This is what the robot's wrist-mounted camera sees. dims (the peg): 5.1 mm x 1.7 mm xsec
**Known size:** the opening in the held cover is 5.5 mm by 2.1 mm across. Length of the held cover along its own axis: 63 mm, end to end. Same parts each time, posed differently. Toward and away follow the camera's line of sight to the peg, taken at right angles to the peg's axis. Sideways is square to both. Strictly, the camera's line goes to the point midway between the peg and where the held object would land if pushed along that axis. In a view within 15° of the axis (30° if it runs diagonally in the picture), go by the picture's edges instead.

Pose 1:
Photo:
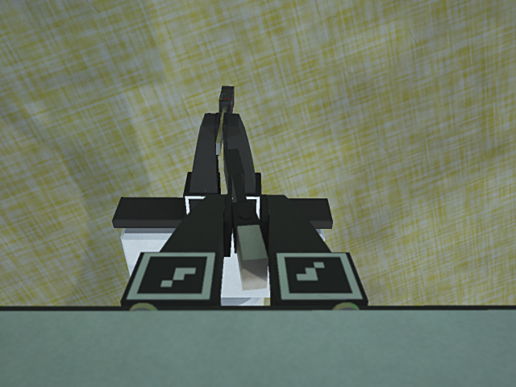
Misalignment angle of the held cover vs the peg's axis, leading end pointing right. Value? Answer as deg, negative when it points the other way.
-8
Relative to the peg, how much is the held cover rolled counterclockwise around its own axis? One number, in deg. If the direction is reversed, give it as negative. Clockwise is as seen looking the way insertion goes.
0
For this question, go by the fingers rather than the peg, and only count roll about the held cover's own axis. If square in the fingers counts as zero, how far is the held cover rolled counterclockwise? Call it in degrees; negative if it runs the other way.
0
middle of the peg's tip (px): (218, 148)

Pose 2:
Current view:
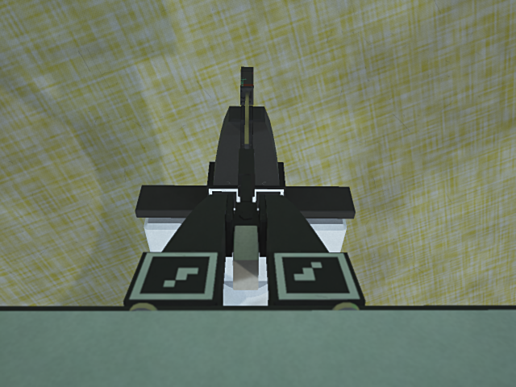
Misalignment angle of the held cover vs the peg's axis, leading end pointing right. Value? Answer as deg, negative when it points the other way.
0
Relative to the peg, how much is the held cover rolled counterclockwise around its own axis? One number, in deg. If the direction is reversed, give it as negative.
0
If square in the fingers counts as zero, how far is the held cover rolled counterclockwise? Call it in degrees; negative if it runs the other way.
0
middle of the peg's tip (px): (246, 149)

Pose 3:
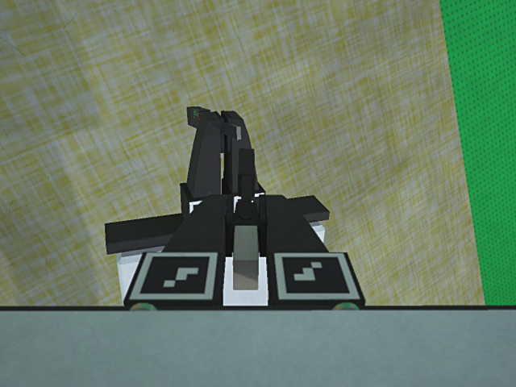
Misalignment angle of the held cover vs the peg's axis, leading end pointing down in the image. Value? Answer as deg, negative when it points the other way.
-24
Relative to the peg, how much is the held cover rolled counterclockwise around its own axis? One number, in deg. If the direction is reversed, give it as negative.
0
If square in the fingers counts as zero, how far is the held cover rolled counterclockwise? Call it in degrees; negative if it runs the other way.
0
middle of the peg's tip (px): (238, 133)

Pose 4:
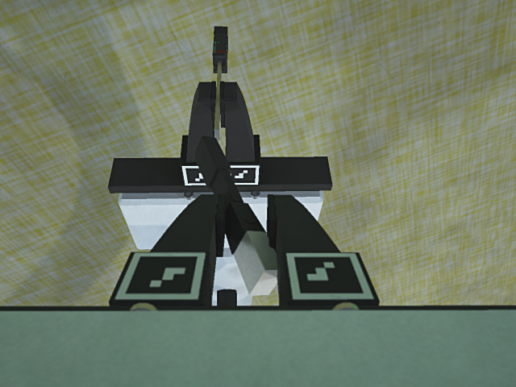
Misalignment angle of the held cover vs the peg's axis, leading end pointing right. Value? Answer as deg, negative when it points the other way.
-18
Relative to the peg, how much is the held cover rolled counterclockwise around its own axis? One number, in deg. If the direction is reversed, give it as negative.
-24
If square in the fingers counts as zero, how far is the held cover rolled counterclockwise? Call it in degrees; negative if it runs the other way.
-25
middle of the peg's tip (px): (216, 135)

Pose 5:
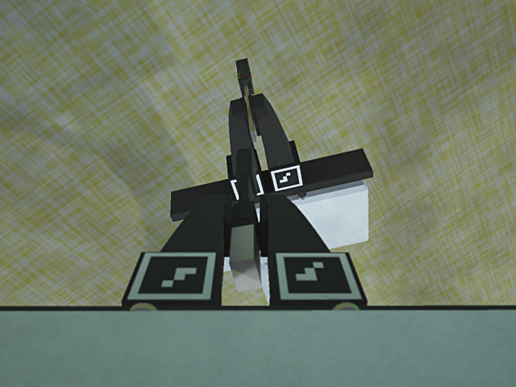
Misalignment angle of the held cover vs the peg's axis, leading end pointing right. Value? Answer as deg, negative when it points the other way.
3
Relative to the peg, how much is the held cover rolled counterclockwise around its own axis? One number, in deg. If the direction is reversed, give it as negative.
-2
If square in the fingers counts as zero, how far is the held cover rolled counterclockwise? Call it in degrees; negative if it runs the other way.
12
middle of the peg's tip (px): (253, 136)

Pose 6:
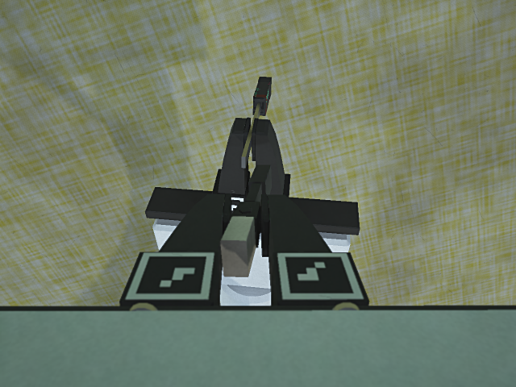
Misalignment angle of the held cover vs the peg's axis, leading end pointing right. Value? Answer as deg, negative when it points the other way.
4
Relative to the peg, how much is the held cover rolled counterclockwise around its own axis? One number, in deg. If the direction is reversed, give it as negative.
6
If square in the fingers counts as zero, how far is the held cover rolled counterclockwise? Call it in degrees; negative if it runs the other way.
4
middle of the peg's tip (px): (243, 162)

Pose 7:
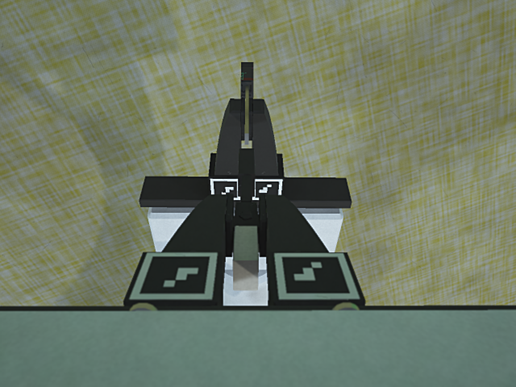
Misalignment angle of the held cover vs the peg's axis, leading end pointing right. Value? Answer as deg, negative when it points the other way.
0
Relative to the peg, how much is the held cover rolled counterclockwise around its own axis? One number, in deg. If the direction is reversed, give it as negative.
0
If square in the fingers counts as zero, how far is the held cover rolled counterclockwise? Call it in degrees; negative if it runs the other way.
0
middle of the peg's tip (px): (246, 139)

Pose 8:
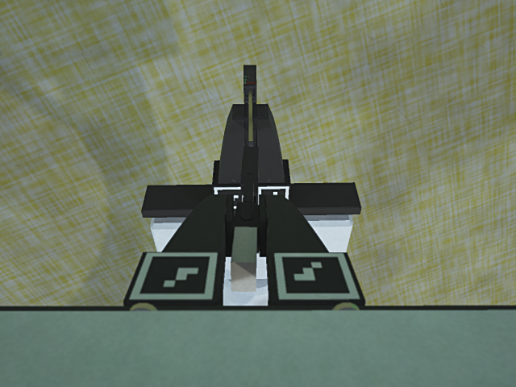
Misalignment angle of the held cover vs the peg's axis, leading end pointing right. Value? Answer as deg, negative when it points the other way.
2
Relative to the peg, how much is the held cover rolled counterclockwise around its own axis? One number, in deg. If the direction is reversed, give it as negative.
-1
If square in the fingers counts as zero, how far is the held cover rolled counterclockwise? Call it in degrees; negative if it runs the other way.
0
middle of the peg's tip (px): (250, 146)
